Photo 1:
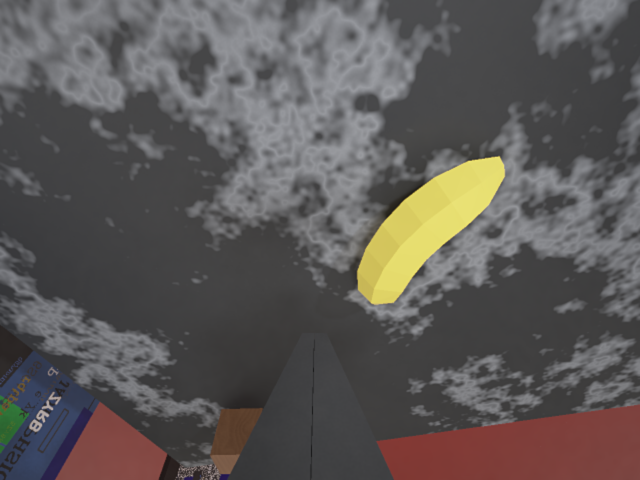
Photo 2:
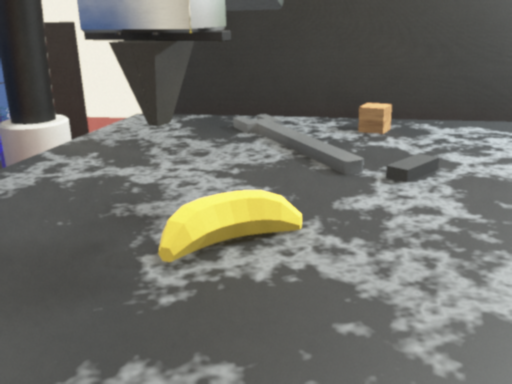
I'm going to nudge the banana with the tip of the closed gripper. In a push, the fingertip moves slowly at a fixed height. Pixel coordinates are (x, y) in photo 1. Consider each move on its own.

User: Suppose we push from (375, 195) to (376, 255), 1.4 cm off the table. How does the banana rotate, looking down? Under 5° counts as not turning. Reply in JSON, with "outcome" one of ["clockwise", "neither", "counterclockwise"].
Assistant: {"outcome": "counterclockwise"}

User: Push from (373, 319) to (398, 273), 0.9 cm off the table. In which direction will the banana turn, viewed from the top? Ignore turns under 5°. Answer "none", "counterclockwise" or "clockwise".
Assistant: none

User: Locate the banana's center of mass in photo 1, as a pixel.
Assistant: (412, 239)
